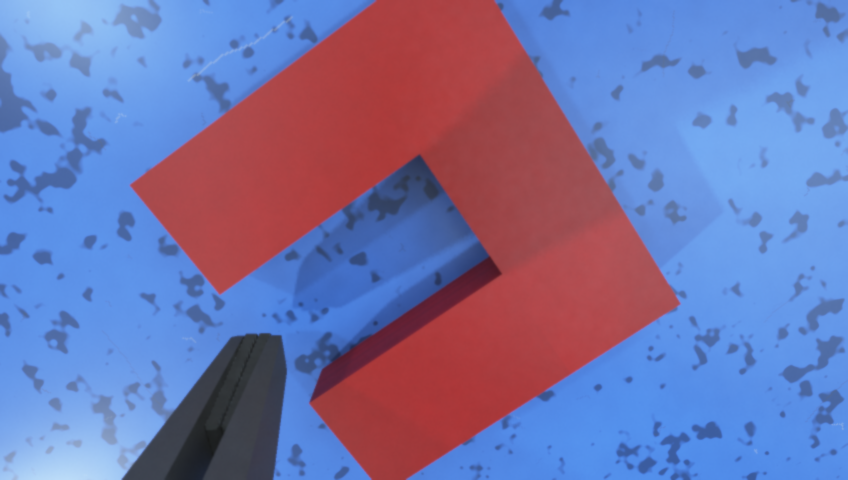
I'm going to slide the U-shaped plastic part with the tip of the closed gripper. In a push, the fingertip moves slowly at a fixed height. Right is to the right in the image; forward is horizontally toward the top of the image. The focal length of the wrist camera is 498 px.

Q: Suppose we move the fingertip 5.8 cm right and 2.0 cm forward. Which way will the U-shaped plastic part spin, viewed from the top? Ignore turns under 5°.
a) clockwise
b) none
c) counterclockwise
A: c

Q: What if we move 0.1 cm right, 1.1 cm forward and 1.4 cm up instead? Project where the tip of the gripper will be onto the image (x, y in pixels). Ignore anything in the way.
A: [242, 319]

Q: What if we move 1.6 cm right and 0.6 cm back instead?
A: [343, 375]
